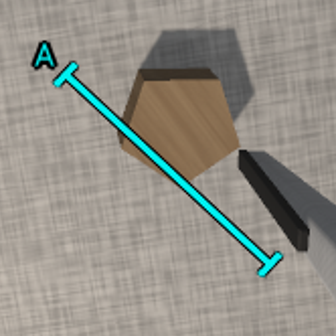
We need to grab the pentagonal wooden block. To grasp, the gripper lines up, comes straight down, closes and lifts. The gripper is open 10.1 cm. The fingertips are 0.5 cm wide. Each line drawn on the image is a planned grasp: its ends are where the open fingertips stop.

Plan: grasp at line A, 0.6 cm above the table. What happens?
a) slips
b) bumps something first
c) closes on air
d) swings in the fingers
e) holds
a
